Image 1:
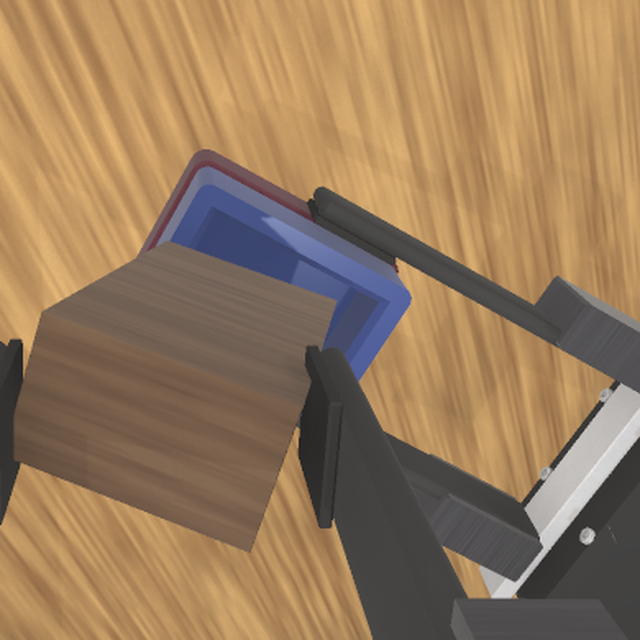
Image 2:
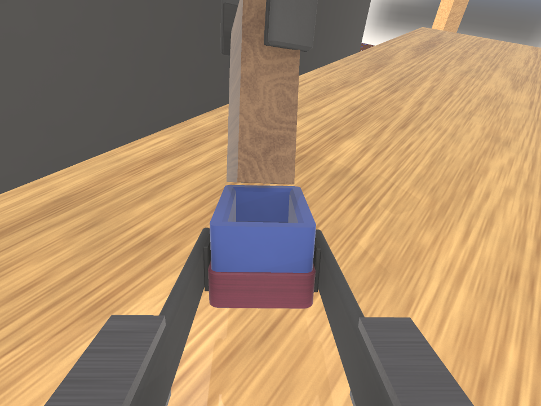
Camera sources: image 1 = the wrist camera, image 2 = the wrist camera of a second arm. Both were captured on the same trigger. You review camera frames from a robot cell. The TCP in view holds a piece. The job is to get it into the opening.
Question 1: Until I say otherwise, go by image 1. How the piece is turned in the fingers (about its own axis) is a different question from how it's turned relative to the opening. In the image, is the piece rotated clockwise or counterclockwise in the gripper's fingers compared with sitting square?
clockwise
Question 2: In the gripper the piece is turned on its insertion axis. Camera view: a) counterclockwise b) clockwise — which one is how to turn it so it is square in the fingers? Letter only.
a
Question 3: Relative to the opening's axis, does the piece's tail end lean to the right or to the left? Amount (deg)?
left, 11°
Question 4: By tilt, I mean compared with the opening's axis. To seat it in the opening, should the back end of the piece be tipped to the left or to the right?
right
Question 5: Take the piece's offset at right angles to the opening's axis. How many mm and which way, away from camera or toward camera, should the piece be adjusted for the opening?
2.8 mm away from the camera.
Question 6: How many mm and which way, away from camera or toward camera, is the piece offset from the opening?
2.8 mm toward the camera.
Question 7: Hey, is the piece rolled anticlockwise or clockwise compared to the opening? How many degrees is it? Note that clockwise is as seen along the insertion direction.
anticlockwise, 12°
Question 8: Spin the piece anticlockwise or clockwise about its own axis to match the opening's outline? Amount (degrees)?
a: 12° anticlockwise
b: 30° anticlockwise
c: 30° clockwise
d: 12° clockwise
d
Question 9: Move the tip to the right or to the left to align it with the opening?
right
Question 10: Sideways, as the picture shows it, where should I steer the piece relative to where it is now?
Further right
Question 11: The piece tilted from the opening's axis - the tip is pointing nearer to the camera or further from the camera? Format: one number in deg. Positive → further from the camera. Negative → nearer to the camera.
11
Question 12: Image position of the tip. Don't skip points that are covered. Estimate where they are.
(235, 319)
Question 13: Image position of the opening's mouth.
(268, 311)
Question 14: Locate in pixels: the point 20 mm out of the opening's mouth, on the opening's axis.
(275, 339)
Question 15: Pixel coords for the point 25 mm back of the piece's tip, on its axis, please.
(216, 342)
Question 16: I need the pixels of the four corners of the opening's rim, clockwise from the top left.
(214, 216), (380, 304), (318, 400), (155, 318)
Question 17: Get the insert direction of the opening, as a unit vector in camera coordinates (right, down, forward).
[-0.03, -0.34, 0.94]
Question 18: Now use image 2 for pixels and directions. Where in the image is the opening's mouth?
(263, 202)
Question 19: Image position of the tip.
(256, 183)
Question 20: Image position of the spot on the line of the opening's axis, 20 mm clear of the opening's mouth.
(263, 165)
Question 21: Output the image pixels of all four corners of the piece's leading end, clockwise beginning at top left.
(226, 182), (237, 182), (294, 184), (270, 183)
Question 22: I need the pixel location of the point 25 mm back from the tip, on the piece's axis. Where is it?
(258, 137)
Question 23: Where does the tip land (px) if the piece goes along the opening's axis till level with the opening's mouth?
(256, 197)
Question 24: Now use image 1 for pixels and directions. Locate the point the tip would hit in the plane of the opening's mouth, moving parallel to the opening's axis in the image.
(233, 308)
